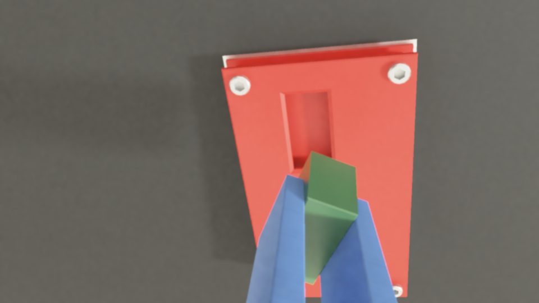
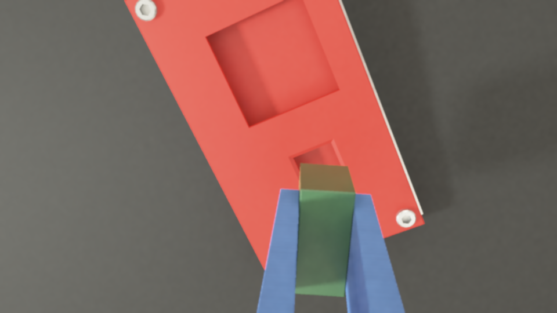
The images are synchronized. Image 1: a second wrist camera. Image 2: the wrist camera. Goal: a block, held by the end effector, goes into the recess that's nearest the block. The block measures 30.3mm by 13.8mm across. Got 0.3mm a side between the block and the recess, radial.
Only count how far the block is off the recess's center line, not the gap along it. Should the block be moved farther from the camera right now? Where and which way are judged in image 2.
Yes

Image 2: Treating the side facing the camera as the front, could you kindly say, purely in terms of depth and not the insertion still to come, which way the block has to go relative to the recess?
Toward the back

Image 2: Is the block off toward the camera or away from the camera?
toward the camera

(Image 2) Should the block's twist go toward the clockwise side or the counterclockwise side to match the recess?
counterclockwise

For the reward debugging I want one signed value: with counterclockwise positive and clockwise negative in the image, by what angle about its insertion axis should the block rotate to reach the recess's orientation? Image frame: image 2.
27°

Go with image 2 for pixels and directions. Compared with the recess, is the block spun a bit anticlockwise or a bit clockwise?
clockwise

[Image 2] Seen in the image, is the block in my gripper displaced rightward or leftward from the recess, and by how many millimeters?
Leftward, 3.4 mm

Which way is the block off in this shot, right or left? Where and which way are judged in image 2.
It's off to the left.

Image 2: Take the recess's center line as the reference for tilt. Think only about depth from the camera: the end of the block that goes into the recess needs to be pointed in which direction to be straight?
Toward the camera
